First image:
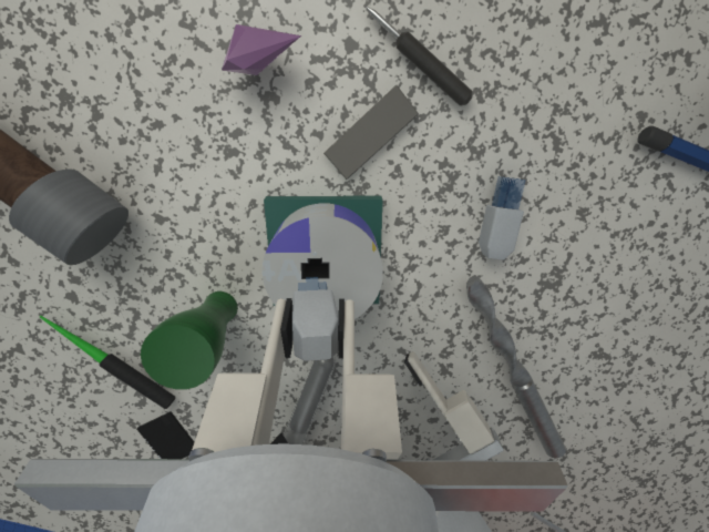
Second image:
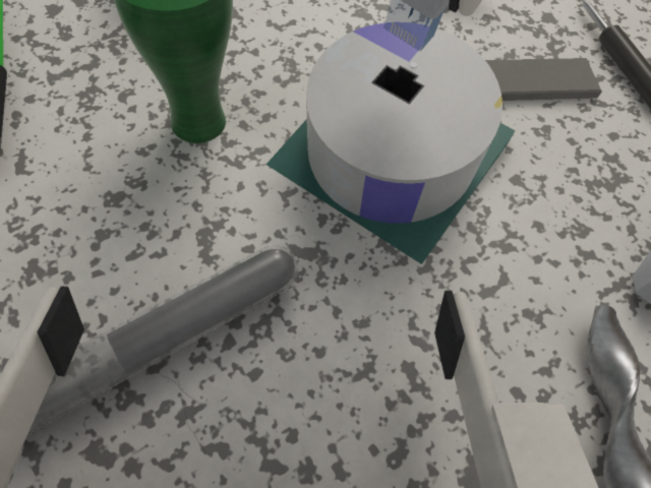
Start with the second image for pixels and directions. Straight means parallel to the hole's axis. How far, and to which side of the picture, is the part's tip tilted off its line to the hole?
5.1° to the left

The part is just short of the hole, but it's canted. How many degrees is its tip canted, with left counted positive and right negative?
+5.1°

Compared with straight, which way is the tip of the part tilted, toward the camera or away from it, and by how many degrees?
Away from the camera, 3.1°
